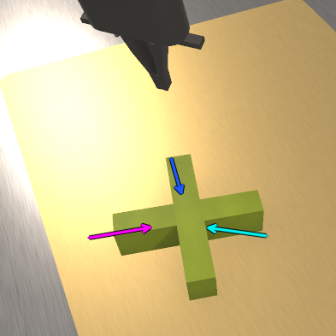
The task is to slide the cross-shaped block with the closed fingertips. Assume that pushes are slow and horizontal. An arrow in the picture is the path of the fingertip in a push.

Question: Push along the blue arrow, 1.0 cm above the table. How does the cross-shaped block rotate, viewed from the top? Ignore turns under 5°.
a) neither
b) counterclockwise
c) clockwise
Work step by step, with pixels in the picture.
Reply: The push goes from (171, 159) to (181, 192).
In the picture, it goes mostly down.
The center of mass is at (190, 222).
The push's line passes through the center of mass.
Pushing down, through the center of mass, slides it with almost no turn.
Answer: a
